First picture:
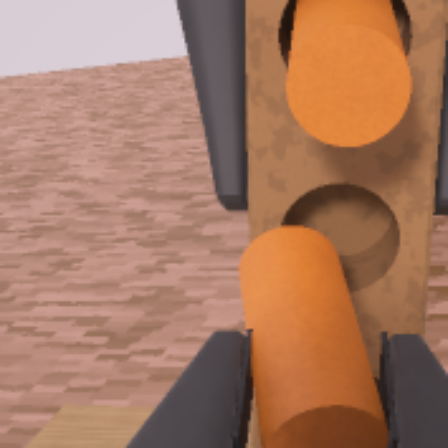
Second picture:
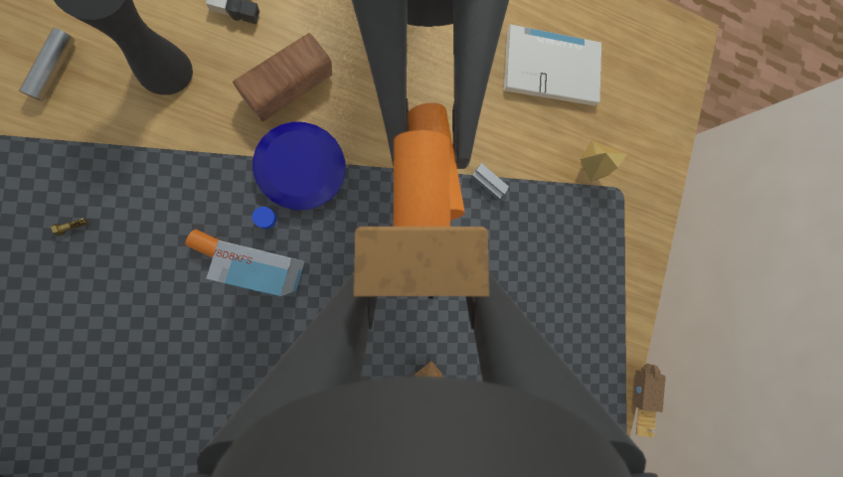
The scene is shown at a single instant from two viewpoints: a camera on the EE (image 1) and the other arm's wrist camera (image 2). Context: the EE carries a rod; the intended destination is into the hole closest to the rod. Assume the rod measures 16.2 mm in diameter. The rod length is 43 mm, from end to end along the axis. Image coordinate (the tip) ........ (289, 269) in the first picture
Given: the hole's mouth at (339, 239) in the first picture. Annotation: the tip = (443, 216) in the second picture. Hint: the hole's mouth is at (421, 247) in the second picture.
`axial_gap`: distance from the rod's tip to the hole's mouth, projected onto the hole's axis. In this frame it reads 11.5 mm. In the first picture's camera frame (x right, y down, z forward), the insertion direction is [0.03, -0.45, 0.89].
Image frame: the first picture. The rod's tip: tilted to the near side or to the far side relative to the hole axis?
Near side
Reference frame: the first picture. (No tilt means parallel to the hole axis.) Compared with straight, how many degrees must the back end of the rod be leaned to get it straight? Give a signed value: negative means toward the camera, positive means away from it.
-6°
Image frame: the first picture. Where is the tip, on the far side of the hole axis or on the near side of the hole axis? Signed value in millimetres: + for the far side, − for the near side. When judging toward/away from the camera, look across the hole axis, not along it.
0
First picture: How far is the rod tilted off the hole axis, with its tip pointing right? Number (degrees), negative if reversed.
-8
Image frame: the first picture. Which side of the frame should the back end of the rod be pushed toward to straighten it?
Left
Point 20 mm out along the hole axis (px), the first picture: (340, 295)
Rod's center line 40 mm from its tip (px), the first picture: (325, 441)
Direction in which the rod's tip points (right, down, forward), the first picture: [-0.11, -0.54, 0.83]
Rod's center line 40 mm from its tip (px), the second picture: (427, 120)
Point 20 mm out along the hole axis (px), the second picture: (421, 194)
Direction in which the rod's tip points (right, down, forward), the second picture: [0.15, 0.96, -0.22]
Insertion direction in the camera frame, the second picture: [0.00, 0.99, -0.11]
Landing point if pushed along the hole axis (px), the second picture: (443, 247)
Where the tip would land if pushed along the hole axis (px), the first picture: (291, 239)
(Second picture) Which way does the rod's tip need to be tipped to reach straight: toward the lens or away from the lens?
Away from the lens, by 6°.
